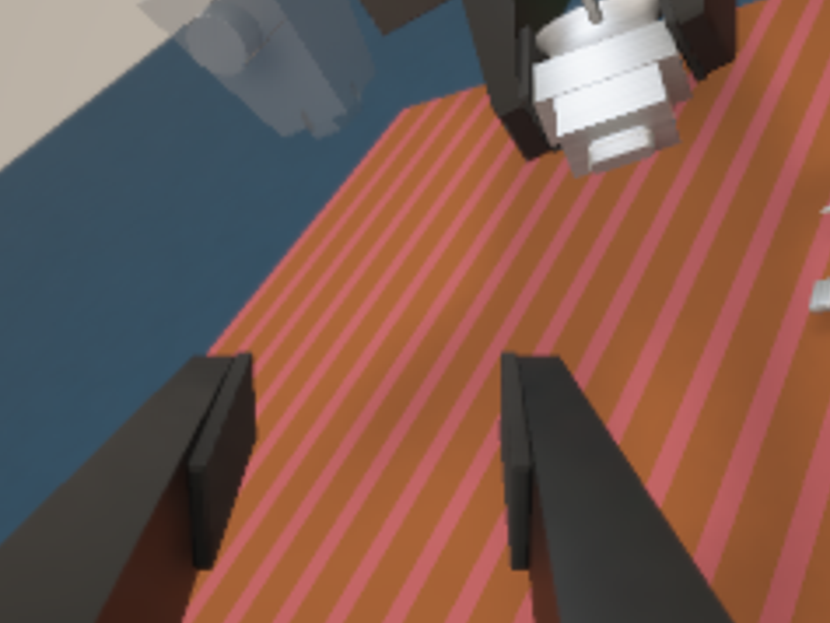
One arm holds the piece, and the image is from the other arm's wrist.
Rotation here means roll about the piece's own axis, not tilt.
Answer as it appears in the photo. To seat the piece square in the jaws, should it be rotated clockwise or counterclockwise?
counterclockwise

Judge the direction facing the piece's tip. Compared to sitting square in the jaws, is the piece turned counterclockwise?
no
